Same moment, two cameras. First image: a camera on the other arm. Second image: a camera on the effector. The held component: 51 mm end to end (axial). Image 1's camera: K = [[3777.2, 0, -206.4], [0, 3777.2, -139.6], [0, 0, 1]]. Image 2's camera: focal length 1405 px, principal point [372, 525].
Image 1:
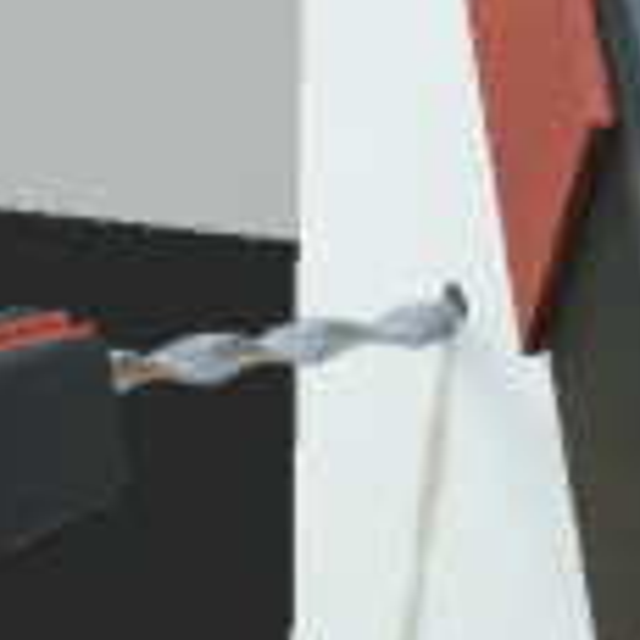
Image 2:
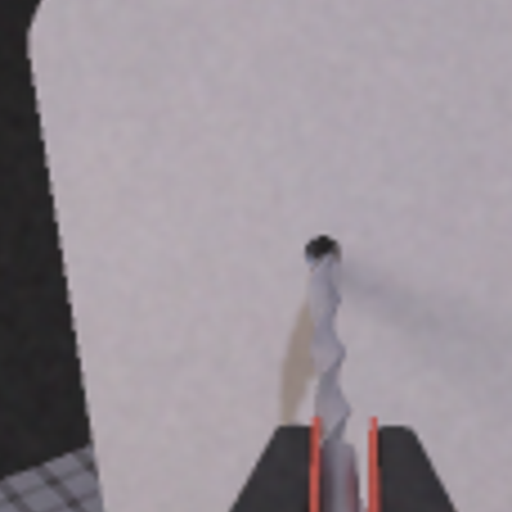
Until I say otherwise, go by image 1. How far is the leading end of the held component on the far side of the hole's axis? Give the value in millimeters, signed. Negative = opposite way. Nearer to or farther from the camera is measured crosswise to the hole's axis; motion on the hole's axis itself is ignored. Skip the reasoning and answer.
0.3

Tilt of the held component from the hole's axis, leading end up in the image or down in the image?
Up

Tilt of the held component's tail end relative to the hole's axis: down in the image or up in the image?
Down
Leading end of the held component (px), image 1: [450, 320]
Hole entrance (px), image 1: [454, 307]
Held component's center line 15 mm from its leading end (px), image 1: [257, 350]
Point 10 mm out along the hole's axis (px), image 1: [322, 313]
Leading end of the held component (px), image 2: [322, 263]
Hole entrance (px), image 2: [323, 253]
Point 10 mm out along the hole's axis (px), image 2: [320, 306]
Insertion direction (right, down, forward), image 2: [0.00, -0.62, 0.78]
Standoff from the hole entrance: 0.2 mm
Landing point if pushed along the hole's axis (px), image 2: [322, 262]
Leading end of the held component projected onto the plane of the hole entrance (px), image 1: [453, 320]

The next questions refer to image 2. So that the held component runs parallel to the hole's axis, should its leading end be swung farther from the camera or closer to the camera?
Farther

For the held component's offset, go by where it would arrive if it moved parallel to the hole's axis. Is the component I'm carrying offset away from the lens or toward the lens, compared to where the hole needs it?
It's offset away from the lens.

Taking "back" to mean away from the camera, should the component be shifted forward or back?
forward
